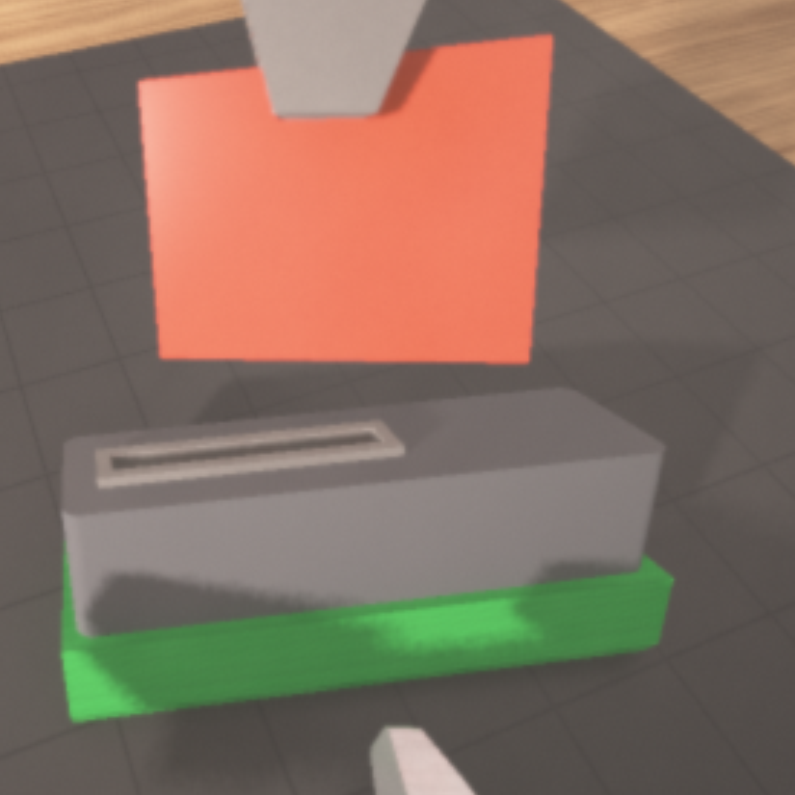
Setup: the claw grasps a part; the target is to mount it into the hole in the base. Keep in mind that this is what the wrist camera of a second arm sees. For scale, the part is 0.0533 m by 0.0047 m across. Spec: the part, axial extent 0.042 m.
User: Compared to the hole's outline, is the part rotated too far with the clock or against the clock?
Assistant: with
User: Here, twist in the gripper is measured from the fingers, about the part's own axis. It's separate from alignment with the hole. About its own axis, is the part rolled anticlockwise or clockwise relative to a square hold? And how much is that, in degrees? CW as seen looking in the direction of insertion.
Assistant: 9° clockwise
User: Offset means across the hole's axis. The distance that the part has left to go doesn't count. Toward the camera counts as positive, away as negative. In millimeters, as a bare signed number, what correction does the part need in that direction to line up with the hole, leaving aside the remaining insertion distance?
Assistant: -22
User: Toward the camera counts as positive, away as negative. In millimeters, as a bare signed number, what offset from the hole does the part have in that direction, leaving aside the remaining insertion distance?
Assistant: 22
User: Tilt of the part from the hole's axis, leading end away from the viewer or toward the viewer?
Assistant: Toward
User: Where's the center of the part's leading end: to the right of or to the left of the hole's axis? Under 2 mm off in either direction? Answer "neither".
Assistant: Right
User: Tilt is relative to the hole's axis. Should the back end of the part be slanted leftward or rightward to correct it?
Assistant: It should be slanted rightward.
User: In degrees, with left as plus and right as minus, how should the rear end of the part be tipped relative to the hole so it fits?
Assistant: -2°
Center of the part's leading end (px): x=331, y=355
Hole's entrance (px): x=245, y=448
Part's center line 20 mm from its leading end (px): x=330, y=225
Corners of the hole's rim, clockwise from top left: x=111, y=455, x=371, y=428, x=382, y=440, x=112, y=469
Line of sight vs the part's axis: 72°
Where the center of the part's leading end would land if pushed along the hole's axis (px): x=327, y=514
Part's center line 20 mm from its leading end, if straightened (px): x=334, y=226
